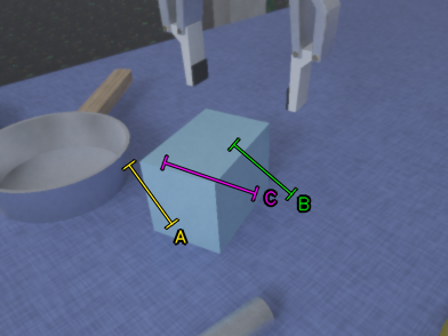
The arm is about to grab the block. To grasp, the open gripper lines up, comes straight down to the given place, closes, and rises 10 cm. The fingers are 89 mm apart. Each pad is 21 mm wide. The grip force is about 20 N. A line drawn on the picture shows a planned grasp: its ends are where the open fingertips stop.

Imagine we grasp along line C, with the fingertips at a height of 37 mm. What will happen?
It's held firmly, and lifts cleanly.
